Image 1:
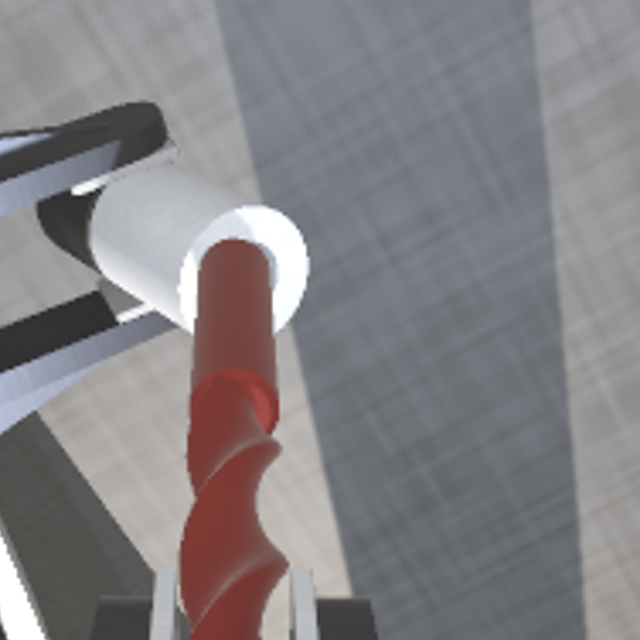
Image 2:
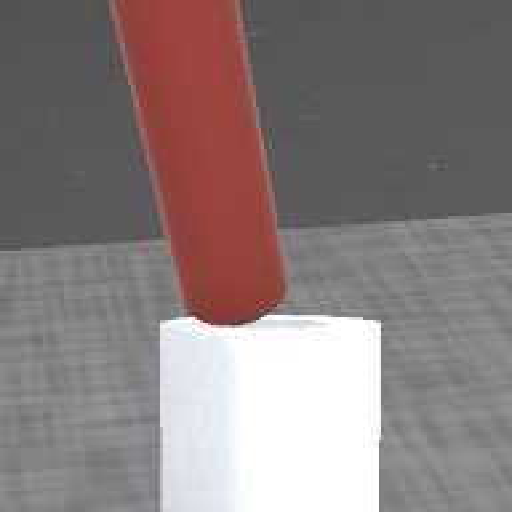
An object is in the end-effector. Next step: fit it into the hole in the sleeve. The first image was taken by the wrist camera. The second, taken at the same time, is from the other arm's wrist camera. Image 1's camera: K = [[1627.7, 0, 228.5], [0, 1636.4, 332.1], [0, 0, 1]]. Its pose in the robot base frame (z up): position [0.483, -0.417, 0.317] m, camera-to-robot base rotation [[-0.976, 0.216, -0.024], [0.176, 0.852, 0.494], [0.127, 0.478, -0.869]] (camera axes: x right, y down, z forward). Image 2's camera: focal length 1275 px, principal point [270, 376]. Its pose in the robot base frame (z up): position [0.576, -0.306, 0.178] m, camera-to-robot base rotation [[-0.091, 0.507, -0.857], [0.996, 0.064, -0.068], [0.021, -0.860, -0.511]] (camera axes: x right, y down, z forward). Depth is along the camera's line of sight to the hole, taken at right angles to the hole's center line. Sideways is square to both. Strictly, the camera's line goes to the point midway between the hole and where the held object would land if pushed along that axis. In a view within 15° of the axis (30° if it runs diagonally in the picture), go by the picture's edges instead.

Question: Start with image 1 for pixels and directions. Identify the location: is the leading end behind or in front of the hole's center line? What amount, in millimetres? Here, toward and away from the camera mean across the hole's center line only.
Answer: 3.6 mm in front
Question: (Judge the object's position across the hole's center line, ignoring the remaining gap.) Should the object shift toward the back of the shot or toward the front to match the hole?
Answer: Toward the back
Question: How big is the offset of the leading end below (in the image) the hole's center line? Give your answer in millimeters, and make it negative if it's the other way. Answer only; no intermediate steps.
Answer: -0.2
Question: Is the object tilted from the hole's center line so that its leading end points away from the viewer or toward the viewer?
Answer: away
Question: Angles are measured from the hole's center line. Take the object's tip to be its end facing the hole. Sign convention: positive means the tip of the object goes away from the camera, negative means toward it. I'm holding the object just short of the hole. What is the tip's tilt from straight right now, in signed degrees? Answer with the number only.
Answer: 26
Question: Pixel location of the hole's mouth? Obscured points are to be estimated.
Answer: [245, 278]
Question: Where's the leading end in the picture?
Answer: [234, 270]
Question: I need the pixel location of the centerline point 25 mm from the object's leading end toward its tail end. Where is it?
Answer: [234, 336]
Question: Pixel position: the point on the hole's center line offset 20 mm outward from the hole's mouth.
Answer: [325, 323]
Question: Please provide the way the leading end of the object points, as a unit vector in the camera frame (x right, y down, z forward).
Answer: [0.00, -0.34, 0.94]
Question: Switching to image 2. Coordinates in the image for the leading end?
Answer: [237, 302]
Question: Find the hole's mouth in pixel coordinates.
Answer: [270, 323]
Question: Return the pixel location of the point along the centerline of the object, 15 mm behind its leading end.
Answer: [205, 150]
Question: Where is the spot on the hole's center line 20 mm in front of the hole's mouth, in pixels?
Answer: [270, 99]
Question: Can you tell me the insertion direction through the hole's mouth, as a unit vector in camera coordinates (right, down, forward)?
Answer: [0.00, 0.99, 0.12]
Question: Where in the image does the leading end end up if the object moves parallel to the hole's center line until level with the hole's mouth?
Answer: [237, 325]
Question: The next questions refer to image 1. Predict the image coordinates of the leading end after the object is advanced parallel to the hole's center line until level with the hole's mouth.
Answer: [226, 266]
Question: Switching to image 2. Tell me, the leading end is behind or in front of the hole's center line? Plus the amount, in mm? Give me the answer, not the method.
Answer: 2.0 mm in front
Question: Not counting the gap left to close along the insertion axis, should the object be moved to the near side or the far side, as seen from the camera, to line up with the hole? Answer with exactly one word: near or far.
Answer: far
